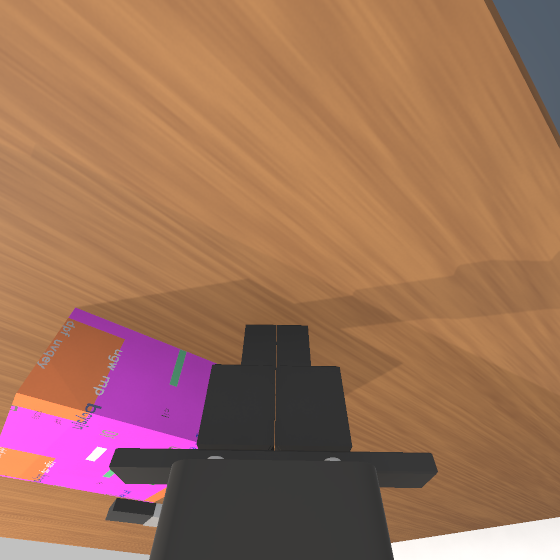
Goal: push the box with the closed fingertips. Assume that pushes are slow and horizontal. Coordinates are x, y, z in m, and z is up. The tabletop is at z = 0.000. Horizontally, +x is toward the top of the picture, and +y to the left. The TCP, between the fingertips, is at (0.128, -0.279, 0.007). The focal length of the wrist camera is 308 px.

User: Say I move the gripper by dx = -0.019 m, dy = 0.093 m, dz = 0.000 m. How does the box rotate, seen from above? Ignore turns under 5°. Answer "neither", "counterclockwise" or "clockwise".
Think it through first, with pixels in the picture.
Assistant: The push goes from (276, 334) to (91, 356).
In the picture, it goes mostly left.
The center of mass is at (121, 423). Projected to the push's height, it's at (130, 400).
The push's line passes above the center of mass.
Pushing left, above the center of mass, turns it counterclockwise.
Answer: counterclockwise
